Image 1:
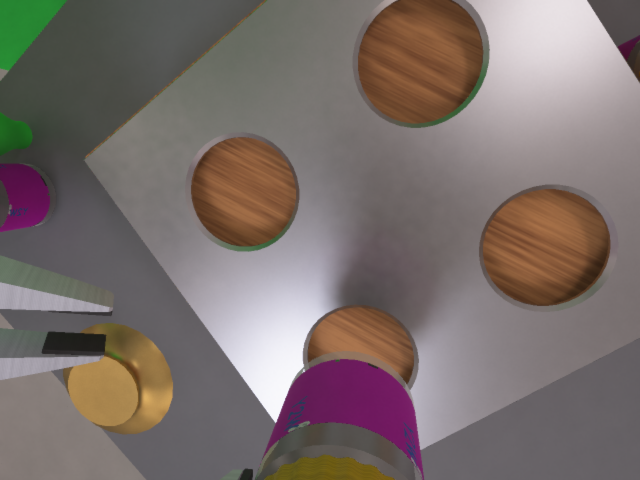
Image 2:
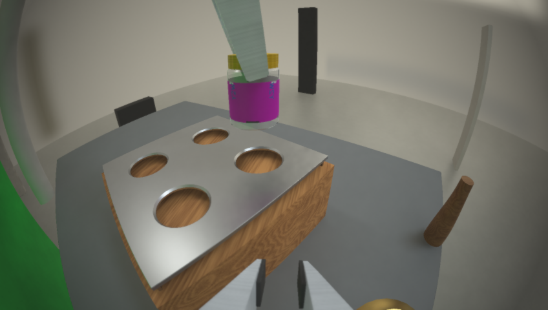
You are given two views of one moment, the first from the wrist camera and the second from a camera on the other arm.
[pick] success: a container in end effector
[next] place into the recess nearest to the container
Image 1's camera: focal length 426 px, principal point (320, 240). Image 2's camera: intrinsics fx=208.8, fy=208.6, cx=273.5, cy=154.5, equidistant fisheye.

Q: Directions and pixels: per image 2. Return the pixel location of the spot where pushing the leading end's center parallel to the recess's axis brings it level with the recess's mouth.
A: (257, 159)

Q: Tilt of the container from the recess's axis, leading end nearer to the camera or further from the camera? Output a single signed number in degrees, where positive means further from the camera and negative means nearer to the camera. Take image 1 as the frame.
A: -1.9

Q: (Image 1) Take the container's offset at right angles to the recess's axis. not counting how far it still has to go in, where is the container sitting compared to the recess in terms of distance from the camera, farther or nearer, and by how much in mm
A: nearer, 1.7 mm

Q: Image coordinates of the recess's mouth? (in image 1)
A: (359, 360)

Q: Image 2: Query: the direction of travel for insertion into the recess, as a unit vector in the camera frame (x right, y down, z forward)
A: [0.02, 0.86, 0.52]

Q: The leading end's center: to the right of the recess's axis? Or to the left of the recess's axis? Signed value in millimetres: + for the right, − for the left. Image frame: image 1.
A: -1.1

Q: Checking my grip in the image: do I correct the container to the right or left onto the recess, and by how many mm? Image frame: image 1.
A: Right, 1.1 mm

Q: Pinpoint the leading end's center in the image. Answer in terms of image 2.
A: (254, 122)

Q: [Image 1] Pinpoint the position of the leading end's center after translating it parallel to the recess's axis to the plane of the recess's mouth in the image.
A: (357, 356)

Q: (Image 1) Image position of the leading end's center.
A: (349, 407)

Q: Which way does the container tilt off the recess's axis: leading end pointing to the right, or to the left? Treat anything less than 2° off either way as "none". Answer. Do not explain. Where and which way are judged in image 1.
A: none

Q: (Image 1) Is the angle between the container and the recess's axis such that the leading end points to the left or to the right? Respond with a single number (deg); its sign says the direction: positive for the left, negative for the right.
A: 1.2

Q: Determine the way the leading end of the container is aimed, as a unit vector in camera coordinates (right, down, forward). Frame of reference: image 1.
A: [0.14, -0.21, 0.97]

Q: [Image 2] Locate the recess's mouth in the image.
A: (258, 158)

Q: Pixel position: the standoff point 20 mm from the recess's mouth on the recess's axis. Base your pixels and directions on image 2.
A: (257, 142)

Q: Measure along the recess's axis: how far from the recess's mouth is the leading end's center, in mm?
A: 42.5 mm

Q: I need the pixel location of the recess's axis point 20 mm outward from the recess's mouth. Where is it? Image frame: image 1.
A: (356, 381)

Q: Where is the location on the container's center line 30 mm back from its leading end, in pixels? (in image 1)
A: (342, 465)

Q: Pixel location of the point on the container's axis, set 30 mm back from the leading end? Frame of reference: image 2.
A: (253, 91)

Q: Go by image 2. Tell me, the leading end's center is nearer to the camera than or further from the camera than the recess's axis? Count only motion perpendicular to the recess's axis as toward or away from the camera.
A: Nearer
